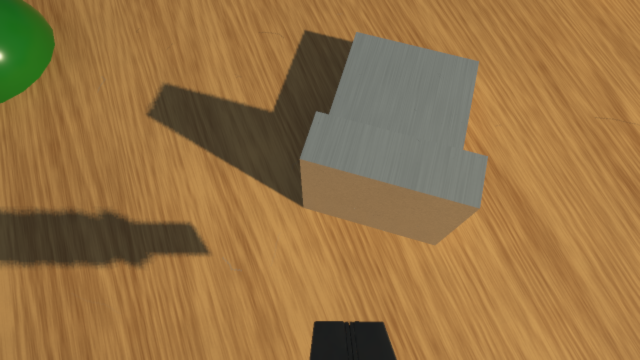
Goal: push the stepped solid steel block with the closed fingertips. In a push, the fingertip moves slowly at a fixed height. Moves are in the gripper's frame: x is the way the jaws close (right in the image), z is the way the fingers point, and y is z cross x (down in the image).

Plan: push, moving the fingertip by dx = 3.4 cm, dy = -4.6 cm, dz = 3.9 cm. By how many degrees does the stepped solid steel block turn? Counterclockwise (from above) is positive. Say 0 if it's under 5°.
21
